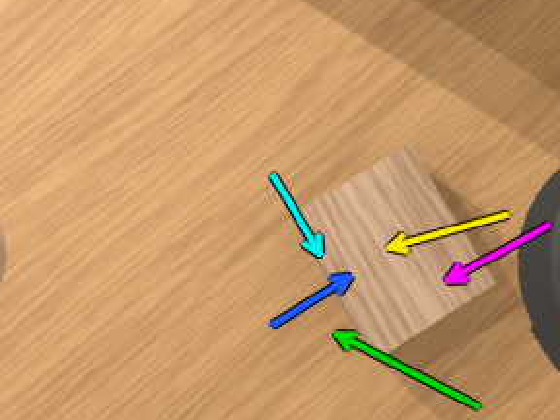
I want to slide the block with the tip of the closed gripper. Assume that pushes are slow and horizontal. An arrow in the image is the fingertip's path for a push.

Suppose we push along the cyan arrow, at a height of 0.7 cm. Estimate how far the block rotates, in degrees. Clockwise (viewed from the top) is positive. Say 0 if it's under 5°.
-32
